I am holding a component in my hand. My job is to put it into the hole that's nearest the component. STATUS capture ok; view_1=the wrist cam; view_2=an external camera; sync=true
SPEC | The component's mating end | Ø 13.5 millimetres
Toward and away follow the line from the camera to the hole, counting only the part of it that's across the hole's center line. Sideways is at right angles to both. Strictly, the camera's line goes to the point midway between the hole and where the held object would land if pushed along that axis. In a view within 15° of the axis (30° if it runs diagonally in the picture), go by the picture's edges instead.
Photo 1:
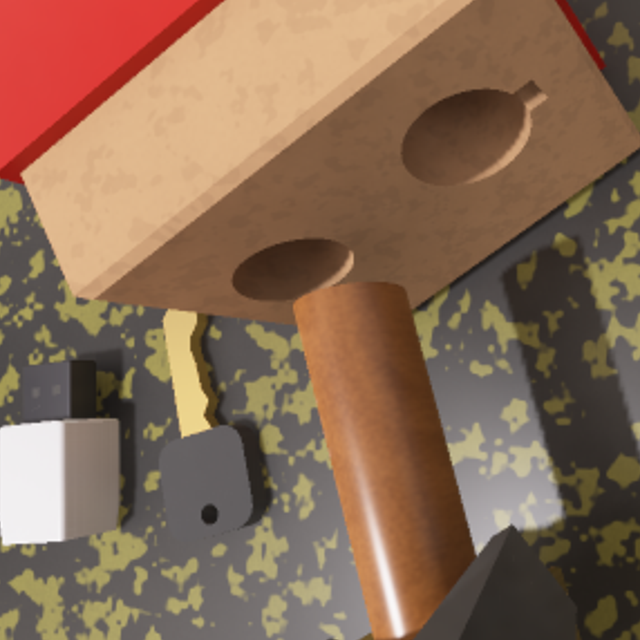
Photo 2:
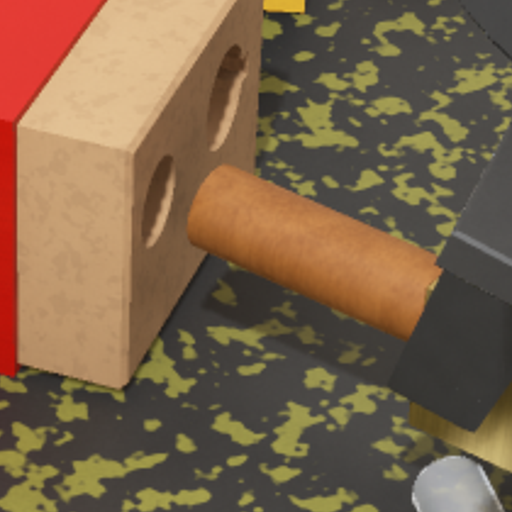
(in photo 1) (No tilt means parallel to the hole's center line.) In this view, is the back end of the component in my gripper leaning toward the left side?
Yes

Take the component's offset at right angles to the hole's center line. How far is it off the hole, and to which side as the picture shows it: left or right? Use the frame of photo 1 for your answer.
4.4 mm to the right

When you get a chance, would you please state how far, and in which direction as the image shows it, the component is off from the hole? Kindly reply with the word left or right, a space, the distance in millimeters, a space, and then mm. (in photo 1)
right 4.4 mm

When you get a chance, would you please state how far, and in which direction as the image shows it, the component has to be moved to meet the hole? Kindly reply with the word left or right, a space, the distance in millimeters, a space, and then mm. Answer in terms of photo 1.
left 4.4 mm

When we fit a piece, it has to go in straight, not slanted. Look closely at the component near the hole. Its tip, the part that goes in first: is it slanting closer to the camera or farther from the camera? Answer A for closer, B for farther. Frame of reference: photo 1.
A

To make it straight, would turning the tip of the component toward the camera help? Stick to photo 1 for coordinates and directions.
No
